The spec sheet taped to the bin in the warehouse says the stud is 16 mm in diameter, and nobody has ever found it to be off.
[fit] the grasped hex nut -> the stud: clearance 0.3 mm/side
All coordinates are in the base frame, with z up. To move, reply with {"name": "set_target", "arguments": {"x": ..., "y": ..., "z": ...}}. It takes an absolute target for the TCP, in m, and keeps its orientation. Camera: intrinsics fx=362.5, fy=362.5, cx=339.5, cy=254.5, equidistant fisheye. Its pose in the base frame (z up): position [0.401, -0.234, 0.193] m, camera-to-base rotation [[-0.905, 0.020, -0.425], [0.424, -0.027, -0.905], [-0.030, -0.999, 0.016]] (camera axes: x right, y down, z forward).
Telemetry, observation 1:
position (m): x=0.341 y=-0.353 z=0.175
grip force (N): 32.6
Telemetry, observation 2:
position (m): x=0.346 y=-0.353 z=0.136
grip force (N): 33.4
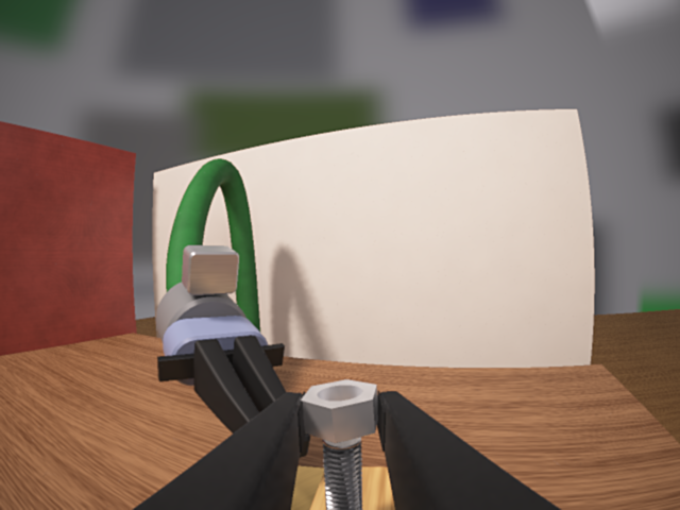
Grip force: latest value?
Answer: 33.4 N
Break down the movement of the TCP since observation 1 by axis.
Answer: x=0.005 y=0.000 z=-0.039
